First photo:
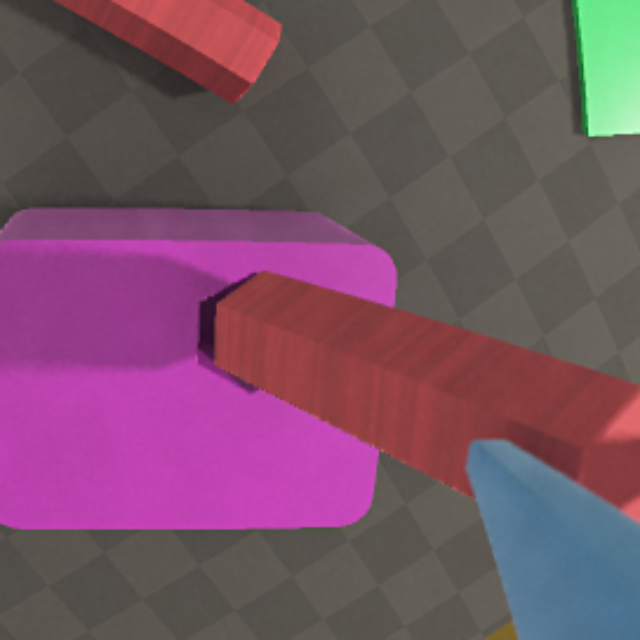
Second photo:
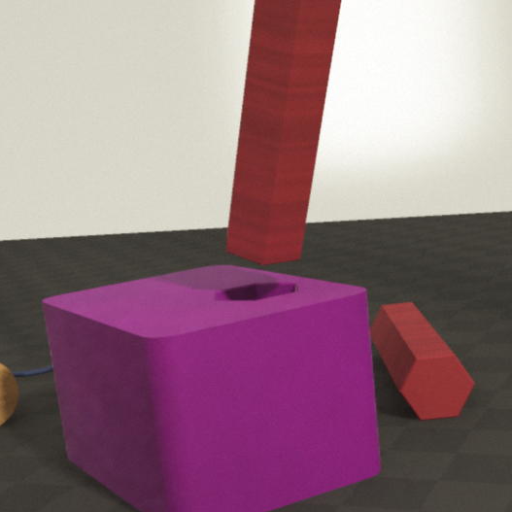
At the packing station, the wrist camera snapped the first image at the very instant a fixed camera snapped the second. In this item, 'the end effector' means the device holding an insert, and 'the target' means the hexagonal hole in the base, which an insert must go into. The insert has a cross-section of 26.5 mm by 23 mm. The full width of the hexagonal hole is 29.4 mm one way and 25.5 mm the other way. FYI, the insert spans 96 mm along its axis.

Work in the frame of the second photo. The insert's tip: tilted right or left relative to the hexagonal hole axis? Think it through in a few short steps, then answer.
Tip at (262, 247)
50 mm back along its center line: (284, 90)
If it were straight, that would be at (245, 82)
The difference has a component of 37.2 px right
At about 3.4 px/mm, that's 37.2 / 3.4 = 10.9 mm
Its tail end leans asin(10.9 / 50) = 13° that way, so its tip points left
Answer: Left
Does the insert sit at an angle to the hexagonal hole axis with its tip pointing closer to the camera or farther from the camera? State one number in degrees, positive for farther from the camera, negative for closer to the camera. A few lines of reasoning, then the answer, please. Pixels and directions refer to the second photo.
If it were straight, the insert would be seen about 82° from end-on
It's seen about 65° from end-on
Its tail end leans 82 - 65 = 17° closer to the camera, so its tip points farther from the camera
Answer: 17
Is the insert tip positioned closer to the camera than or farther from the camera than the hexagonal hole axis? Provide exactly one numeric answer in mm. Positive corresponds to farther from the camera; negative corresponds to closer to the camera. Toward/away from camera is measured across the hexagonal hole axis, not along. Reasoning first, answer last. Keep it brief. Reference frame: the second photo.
The second photo: tip at (262, 247), hexagonal hole at (255, 291)
The first photo: tip at (260, 329), hexagonal hole at (252, 334)
Let g be the gap along the axis, d the offset away from the second photo's camera, and s the offset to the right in the second photo
s ≈ 3.7 mm
In the second photo it looks 13.5 mm out along the axis: 0.98 g + 0.18 d = 13.5
In the first photo it looks 0.0 mm out along the axis: 0.31 g - 0.84 d - 0.44 s = 0.0
Solving: g = 13.2 mm, d = 2.9 mm
Answer: 2.9
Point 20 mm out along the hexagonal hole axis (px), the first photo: (267, 359)
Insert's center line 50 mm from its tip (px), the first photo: (411, 390)
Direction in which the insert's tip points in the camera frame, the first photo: [-0.36, -0.23, 0.90]
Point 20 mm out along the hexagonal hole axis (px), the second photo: (248, 227)
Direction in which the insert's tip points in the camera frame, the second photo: [-0.12, 0.84, 0.54]
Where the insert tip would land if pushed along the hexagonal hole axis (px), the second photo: (267, 288)
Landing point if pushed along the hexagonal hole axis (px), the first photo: (250, 314)
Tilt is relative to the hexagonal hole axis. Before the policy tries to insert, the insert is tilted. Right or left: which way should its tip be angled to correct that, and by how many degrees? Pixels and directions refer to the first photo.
Right, 22 degrees
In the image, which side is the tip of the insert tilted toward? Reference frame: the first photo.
Left
